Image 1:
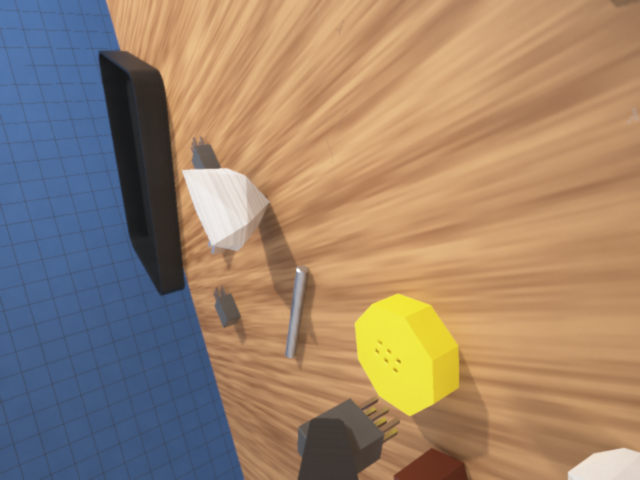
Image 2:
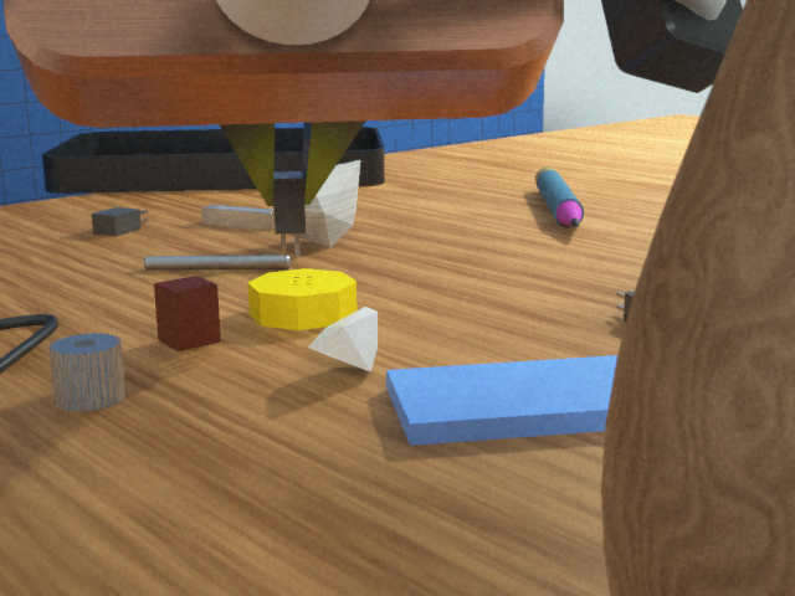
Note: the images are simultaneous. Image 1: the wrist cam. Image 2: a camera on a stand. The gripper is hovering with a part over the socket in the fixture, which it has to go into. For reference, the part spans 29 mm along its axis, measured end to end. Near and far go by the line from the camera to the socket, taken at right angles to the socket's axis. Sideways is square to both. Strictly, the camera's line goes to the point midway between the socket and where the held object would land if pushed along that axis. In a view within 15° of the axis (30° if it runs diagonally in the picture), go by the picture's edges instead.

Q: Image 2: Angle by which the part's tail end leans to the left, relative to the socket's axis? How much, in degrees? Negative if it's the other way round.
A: 0
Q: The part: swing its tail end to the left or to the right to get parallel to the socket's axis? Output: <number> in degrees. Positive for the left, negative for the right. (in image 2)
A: 0
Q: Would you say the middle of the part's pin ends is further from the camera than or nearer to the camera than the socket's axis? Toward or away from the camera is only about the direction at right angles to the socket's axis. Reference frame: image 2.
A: Nearer
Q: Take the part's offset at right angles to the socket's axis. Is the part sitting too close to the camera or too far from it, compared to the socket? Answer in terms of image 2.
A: Too close
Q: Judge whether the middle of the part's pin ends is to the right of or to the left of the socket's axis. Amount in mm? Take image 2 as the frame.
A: 3.9 mm left
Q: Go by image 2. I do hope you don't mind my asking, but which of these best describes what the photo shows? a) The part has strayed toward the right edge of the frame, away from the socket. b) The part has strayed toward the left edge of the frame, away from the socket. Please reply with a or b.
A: b
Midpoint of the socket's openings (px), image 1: [387, 356]
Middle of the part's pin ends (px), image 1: [386, 414]
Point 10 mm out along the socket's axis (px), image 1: [366, 367]
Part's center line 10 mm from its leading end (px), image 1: [363, 428]
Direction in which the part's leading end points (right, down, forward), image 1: [0.82, -0.24, 0.53]
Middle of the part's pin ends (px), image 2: [290, 252]
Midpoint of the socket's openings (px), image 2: [301, 280]
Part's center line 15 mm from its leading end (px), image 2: [289, 213]
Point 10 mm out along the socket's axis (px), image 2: [300, 256]
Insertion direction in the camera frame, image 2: [0.01, 0.96, 0.27]
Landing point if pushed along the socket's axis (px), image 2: [292, 292]
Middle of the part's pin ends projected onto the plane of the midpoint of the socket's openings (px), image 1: [418, 394]
